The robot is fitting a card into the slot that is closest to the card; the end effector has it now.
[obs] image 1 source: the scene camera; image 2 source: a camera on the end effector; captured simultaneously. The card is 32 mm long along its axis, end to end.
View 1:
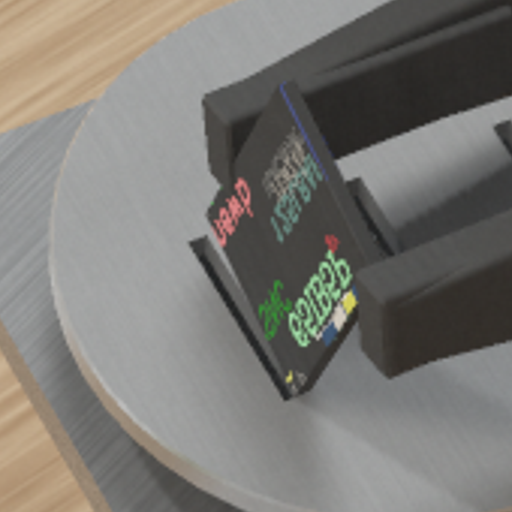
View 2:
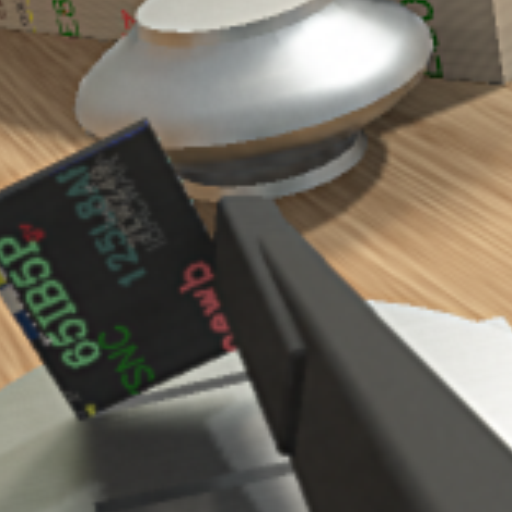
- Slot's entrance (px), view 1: x=245, y=317
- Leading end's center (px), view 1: x=257, y=302
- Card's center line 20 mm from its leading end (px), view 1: x=304, y=225
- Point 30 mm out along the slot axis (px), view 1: x=261, y=157
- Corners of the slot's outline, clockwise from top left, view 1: x=187, y=242, x=206, y=234, x=304, y=393, x=284, y=401
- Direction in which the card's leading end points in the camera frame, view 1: [-0.25, 0.35, 0.90]
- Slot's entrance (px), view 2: x=178, y=391
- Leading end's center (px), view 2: x=169, y=375
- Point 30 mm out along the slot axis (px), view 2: x=124, y=169
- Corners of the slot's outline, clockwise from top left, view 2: x=77, y=408, x=277, y=363, x=281, y=373, x=79, y=419
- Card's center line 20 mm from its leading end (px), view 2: x=96, y=250
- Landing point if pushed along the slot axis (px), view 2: x=174, y=397
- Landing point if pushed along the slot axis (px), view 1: x=255, y=318
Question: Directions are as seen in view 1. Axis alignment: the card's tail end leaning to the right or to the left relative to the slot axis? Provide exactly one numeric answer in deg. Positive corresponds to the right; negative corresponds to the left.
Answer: 12
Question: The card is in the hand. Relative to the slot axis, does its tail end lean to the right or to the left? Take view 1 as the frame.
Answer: Right
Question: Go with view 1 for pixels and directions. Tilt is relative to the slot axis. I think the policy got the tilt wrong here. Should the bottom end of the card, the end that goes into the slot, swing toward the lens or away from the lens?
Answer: toward
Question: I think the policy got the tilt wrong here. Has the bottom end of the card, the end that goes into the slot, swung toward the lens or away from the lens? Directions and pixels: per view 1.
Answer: away
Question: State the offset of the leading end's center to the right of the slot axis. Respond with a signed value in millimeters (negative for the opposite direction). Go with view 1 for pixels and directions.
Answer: 1.2
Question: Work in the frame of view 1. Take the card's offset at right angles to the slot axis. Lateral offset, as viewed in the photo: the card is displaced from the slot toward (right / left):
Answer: Right
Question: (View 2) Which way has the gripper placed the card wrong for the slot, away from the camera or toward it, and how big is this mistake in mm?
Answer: Toward the camera, 1.1 mm.
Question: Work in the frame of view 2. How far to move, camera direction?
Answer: 1.1 mm away from the camera.
